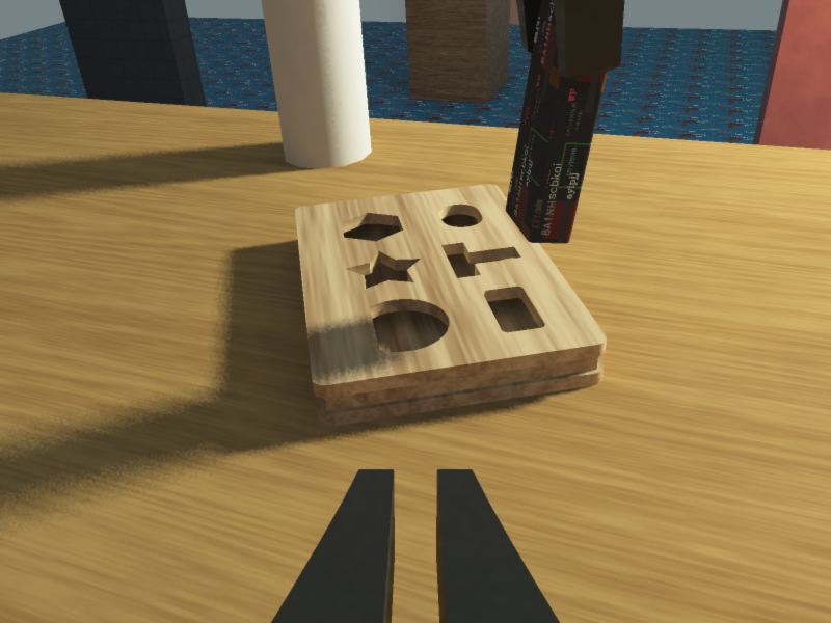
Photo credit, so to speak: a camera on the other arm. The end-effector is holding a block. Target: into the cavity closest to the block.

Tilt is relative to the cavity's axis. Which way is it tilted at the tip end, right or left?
left
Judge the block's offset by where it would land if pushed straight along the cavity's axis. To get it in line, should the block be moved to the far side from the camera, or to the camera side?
To the camera side, 4 mm.
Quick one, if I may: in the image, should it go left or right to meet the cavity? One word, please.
left
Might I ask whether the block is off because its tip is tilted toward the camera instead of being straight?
Yes
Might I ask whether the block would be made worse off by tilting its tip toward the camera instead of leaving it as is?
Yes
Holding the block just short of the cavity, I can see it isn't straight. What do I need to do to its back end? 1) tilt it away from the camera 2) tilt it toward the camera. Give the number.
2
